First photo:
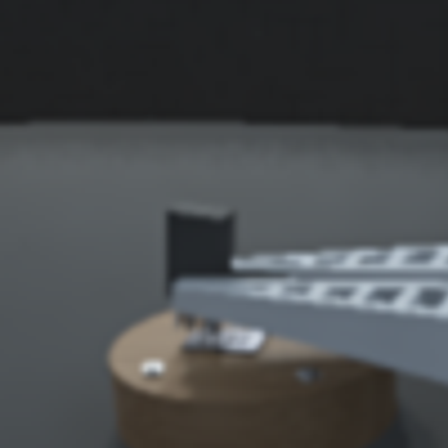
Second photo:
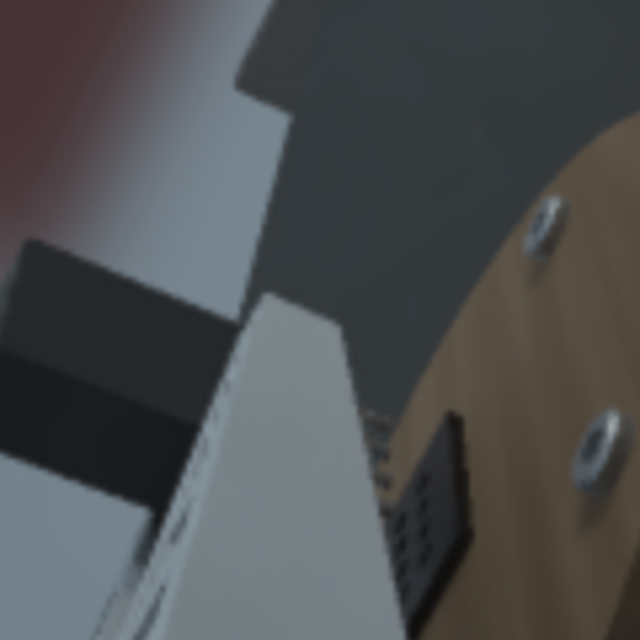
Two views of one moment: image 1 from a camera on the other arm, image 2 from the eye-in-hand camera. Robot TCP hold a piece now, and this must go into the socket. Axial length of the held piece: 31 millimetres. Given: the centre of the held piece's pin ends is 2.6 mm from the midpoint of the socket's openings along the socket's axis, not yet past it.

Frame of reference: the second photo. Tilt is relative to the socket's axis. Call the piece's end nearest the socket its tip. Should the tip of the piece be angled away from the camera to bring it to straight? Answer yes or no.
no

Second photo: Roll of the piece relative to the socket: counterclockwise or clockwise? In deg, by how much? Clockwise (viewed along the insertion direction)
Clockwise, 8°

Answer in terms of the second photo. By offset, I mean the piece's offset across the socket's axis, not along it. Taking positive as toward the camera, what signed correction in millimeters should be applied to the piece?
+6.1 mm

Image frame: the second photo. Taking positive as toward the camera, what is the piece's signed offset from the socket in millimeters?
-6.1 mm

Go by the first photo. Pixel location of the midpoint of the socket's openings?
(224, 338)

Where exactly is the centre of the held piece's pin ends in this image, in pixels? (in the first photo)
(198, 329)

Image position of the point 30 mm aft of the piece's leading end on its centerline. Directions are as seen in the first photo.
(201, 215)

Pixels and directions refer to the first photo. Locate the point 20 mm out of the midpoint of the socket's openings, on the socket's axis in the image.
(218, 263)

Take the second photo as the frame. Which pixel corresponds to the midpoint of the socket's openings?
(412, 538)

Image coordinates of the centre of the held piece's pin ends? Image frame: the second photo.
(378, 485)

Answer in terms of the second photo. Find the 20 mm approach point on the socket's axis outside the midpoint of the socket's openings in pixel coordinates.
(160, 428)

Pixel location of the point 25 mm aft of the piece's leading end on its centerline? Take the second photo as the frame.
(70, 363)

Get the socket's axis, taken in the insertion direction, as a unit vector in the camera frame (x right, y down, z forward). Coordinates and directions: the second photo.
[0.88, 0.43, 0.19]

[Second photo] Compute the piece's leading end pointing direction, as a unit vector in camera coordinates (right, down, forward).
[0.87, 0.41, 0.28]

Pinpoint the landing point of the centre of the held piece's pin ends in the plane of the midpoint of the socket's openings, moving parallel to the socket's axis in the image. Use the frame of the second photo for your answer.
(409, 498)

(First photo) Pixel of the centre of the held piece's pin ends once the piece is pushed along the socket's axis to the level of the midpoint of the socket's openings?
(199, 338)
